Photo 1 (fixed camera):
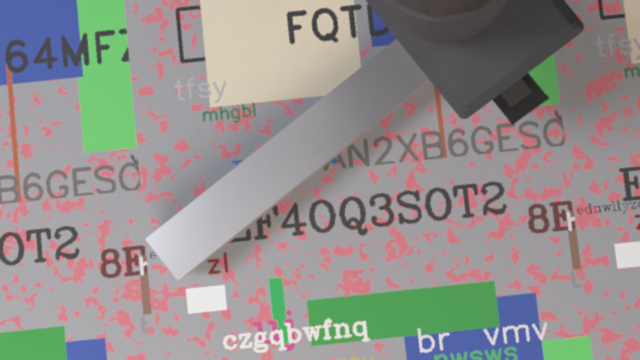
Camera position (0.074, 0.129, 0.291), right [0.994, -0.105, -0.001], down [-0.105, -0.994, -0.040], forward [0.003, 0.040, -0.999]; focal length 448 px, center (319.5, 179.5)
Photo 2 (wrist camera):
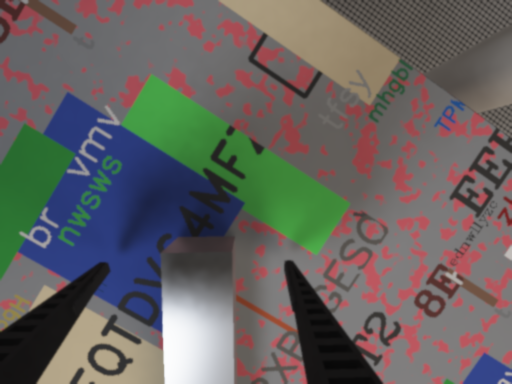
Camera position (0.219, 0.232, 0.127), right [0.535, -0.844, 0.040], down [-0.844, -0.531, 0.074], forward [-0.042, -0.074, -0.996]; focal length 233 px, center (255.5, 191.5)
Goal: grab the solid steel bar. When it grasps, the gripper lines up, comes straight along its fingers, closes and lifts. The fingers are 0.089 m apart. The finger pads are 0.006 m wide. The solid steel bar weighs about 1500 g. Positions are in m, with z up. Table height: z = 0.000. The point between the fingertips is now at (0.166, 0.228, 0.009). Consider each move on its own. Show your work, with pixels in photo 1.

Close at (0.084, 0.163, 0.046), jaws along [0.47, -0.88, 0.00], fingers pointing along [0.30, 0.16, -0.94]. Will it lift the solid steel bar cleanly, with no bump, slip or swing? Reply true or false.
Open fingertips: (286, 68) and (377, 201)
Their height above the table: 0.046 m
Way in: clear.
Between the pads: nothing. They close 0.020 m short of it.
Answer: false

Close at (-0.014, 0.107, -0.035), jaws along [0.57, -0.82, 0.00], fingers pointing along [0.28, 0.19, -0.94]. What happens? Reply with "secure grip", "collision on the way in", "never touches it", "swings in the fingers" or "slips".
Open fingertips: (164, 194) and (242, 288)
Their height above the table: -0.035 m
Way in: a finger hits the table at (217, 319).
Answer: collision on the way in
